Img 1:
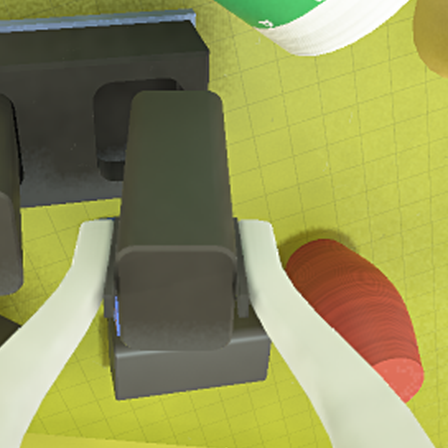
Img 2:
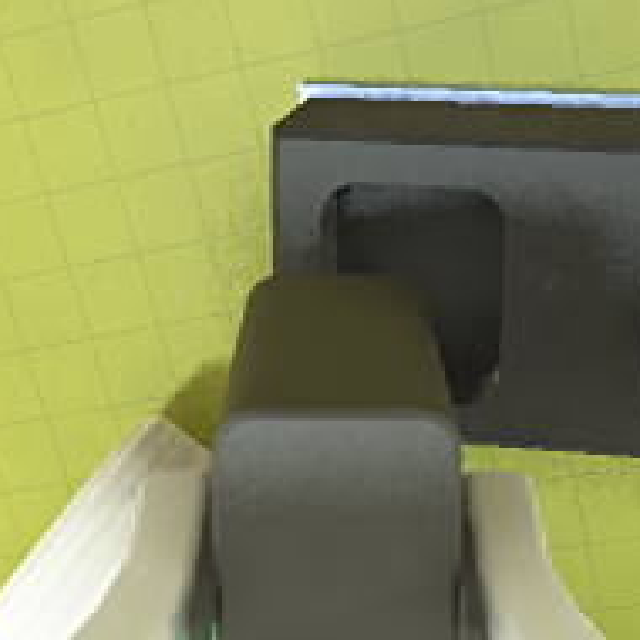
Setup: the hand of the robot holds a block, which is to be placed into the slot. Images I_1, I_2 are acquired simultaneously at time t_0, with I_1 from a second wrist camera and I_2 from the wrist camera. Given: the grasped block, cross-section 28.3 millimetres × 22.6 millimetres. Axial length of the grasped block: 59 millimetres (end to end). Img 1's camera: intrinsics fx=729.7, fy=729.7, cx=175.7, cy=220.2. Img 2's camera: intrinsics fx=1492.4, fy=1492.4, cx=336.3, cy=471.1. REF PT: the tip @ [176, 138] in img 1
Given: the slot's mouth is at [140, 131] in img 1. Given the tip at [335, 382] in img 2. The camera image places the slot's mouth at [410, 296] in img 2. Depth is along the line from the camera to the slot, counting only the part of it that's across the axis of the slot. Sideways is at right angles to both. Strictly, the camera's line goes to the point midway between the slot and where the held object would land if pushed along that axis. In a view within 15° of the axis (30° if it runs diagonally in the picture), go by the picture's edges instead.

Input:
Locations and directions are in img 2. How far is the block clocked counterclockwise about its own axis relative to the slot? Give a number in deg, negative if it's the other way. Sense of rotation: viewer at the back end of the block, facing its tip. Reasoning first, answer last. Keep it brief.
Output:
Across its tip, its midline runs from [252, 382] to [417, 382]
Matched to the slot, that would run from [252, 381] to [417, 382]
So it's rolled about 1° counterclockwise
Answer: 1
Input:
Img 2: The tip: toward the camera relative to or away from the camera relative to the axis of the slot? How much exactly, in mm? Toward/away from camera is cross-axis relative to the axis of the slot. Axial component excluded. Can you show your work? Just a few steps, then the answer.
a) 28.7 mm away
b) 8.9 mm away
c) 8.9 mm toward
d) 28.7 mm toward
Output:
Img 2: tip at [335, 382], slot at [410, 296]
Img 1: tip at [176, 138], slot at [140, 131]
Let g be the gap along the axis, d the offset away from img 2's camera, and s the offset to the right in img 2
s ≈ -3.1 mm
In img 2 it looks 14.1 mm out along the axis: 0.32 g + 0.95 d + 0.02 s = 14.1
In img 1 it looks 4.6 mm out along the axis: 0.48 g - 0.65 d - 0.59 s = 4.6
Solving: g = 17.8 mm, d = 8.9 mm
Answer: b
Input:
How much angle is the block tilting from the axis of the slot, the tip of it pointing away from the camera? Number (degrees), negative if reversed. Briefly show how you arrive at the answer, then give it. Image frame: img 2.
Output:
Tip at [335, 382]
50 mm back along its center line: [336, 523]
If it were straight, that would be at [234, 554]
The difference has a component of 70.8 px toward the camera
At about 9.0 px/mm, that's 70.8 / 9.0 = 7.9 mm
Its back end leans asin(7.9 / 50) = 9° that way, so its tip points away from the camera
Answer: 9
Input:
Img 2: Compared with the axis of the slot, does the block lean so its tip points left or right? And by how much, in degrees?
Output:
8 degrees left
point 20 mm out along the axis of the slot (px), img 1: [152, 167]
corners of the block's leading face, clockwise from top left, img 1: [133, 91], [220, 91], [216, 181], [137, 181]
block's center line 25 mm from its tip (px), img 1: [176, 197]
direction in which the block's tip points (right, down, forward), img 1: [0.00, -0.63, 0.78]
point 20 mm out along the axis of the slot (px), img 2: [385, 342]
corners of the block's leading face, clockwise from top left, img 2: [250, 279], [419, 278], [416, 480], [254, 481]
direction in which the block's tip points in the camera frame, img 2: [0.00, -0.33, 0.94]
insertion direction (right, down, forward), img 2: [0.20, -0.39, 0.90]
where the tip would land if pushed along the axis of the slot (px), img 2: [360, 339]
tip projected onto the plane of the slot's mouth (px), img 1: [164, 108]
